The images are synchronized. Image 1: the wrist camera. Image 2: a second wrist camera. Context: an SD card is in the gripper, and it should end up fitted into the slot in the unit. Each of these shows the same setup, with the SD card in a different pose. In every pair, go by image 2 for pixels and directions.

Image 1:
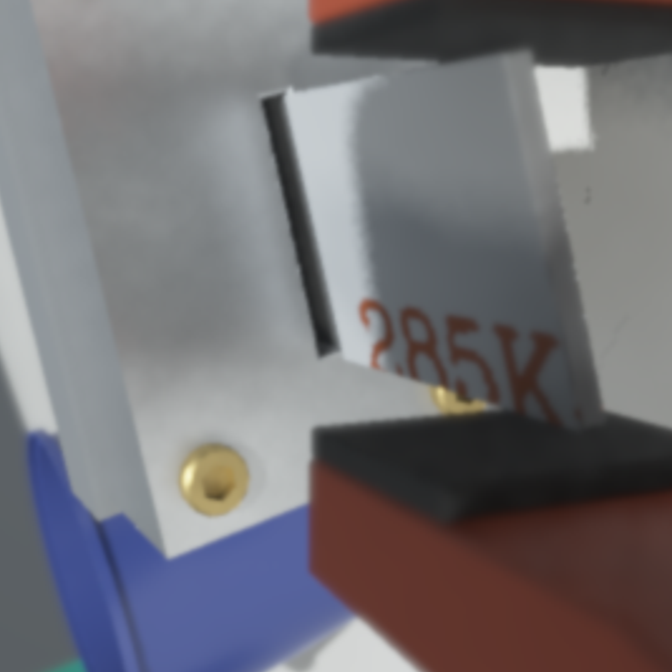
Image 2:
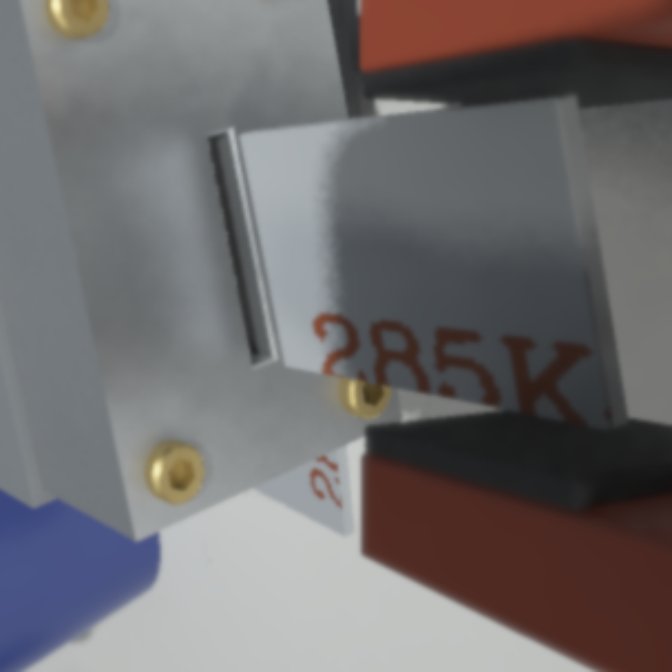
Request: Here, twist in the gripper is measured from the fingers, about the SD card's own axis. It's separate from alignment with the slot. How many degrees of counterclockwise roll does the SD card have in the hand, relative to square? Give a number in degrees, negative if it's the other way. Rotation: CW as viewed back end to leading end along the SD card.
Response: +14

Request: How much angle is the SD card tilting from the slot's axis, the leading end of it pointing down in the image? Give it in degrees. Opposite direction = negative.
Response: 0

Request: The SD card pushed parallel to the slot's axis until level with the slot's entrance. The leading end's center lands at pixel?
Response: (243, 247)

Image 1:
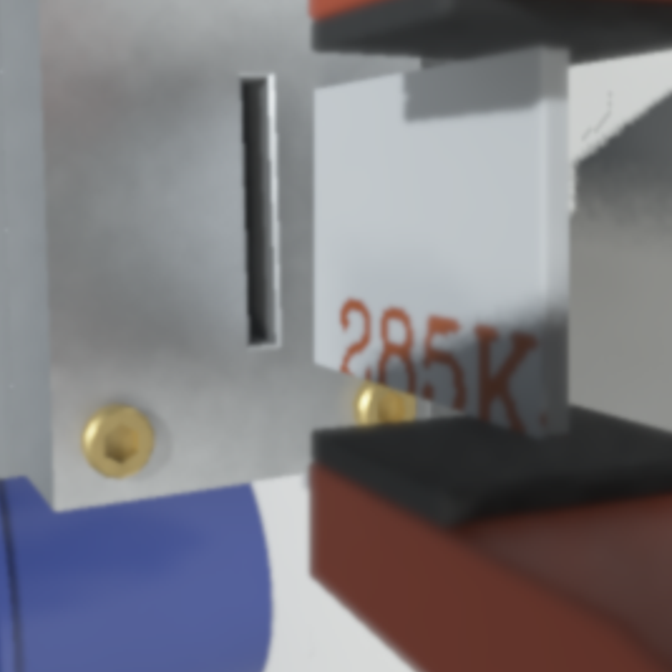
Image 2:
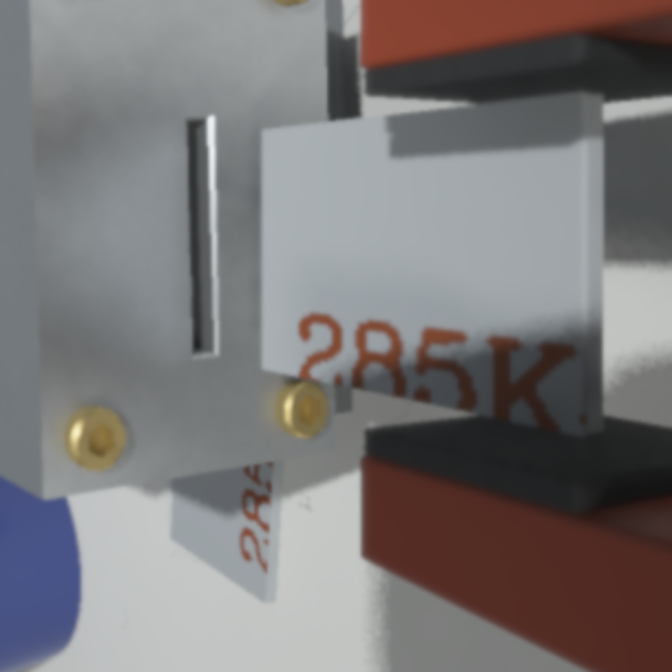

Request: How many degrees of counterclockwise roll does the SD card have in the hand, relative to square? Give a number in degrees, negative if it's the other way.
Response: 0

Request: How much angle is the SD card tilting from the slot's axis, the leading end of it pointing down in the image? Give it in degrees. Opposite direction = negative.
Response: 0

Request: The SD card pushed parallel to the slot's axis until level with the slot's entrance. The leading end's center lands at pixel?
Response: (231, 247)

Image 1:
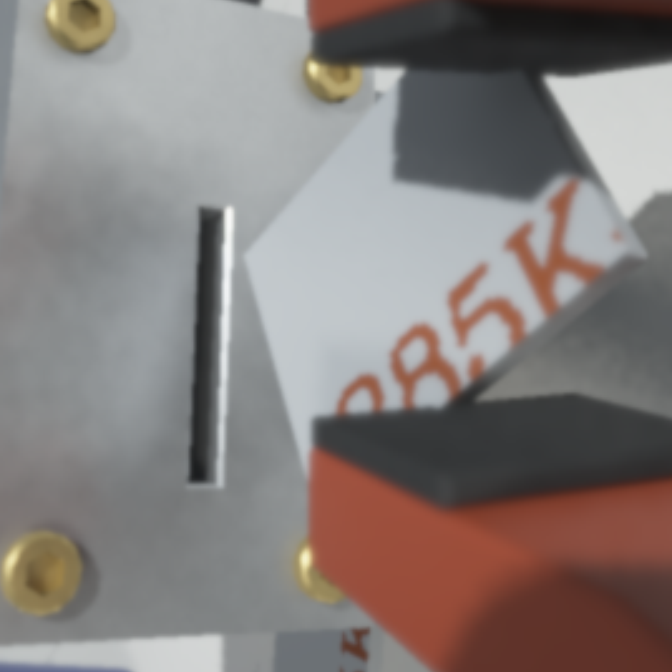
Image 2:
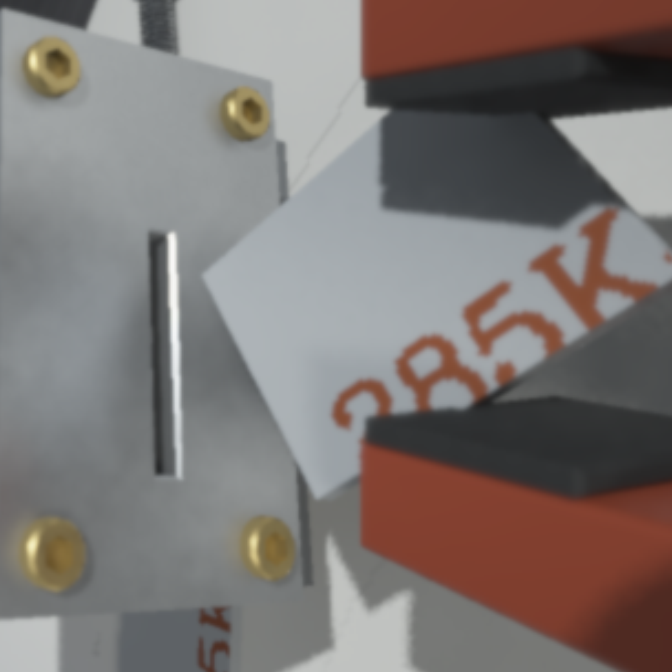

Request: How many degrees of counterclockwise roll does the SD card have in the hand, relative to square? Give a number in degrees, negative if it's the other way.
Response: -15

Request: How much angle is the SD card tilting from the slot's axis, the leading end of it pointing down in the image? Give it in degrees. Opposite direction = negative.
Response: +28

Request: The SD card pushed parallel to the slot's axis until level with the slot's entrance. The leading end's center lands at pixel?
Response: (180, 385)

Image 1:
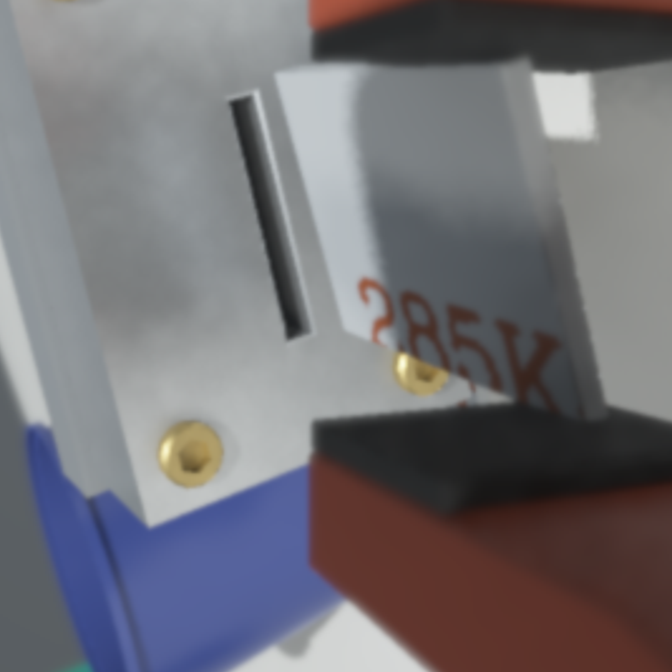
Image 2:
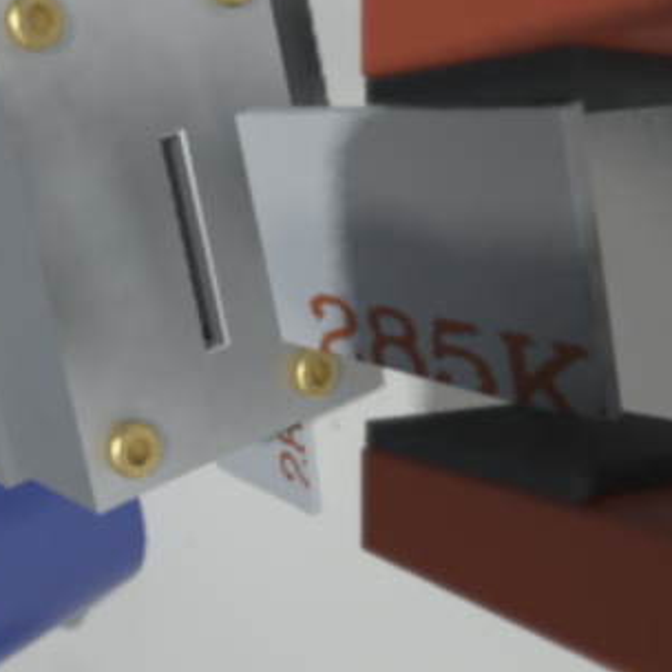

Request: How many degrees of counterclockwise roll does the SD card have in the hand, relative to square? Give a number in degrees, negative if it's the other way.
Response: +19

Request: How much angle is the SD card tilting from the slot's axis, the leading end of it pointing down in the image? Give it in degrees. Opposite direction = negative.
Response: -5

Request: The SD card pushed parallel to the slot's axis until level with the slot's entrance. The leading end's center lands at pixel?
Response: (189, 226)

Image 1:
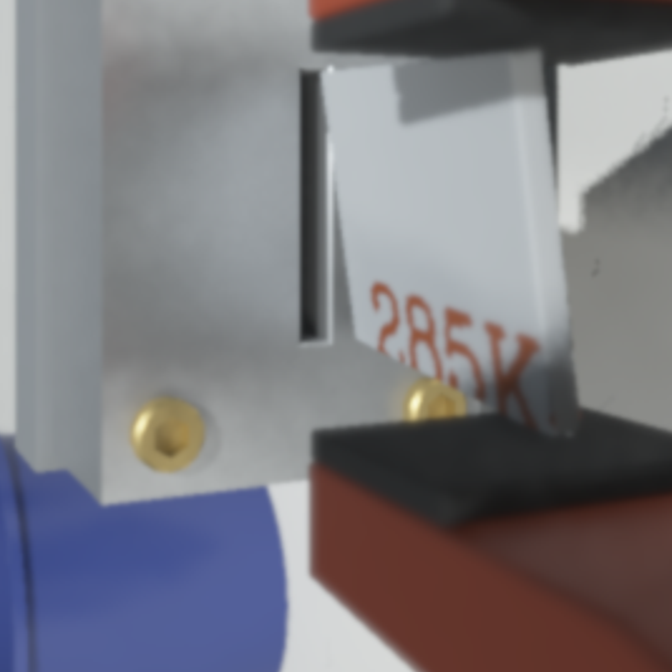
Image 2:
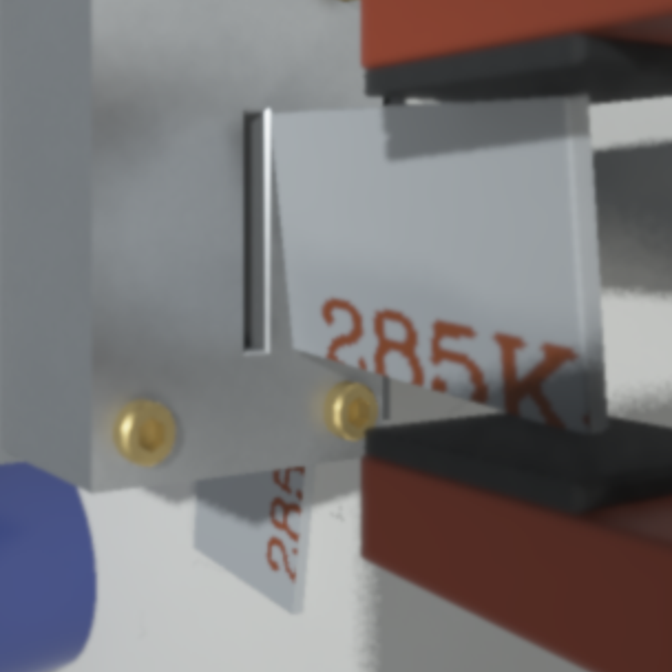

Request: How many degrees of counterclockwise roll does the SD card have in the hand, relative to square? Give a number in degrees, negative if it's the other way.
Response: +9

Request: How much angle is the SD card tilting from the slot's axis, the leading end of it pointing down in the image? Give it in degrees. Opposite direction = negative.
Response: -4

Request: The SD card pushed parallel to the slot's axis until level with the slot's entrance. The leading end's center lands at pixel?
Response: (272, 230)
